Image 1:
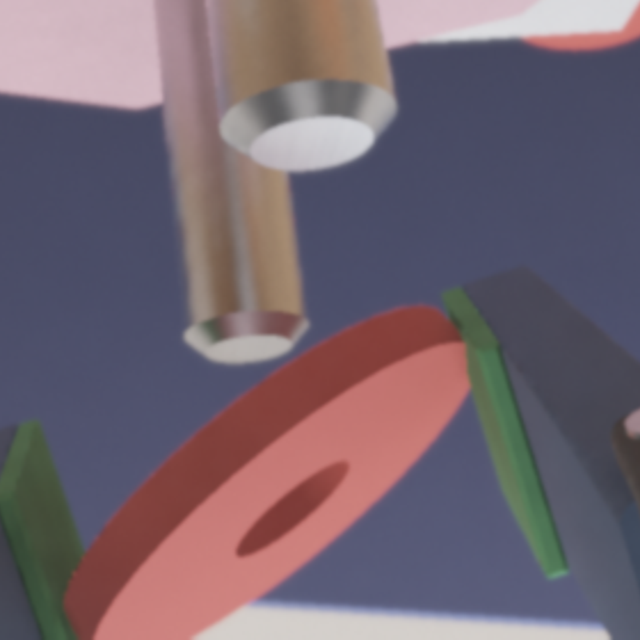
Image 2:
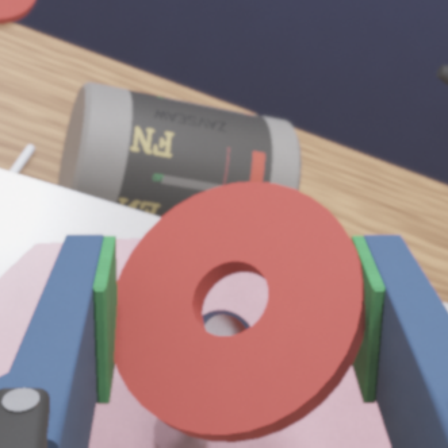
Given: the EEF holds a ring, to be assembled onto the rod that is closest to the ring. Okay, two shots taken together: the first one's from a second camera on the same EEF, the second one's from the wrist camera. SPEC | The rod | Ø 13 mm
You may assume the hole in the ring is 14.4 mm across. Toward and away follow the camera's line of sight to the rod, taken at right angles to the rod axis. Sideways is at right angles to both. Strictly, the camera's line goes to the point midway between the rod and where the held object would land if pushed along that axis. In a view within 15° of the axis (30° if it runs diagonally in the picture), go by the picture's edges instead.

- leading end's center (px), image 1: (262, 469)
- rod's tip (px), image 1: (248, 349)
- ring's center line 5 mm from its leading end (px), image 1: (293, 509)
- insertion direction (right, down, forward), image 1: [-0.09, -0.89, 0.45]
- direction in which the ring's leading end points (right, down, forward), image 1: [-0.58, -0.67, 0.46]
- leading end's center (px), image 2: (239, 308)
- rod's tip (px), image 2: (225, 336)
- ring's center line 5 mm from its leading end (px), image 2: (229, 297)
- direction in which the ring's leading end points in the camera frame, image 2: [0.36, 0.55, 0.75]
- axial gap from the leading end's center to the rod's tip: 12.5 mm
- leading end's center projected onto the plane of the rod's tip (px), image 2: (225, 336)
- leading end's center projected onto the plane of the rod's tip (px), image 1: (248, 349)
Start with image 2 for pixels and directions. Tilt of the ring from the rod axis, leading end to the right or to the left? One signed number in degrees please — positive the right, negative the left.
28
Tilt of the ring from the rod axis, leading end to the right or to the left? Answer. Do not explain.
right
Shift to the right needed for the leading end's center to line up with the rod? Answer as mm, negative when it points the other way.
0.0
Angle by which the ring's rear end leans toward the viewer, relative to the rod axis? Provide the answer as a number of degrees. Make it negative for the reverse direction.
16
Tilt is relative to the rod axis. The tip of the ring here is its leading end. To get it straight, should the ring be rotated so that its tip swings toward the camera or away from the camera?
Toward the camera
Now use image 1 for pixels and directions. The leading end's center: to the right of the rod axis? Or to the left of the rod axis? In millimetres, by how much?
0.0 mm
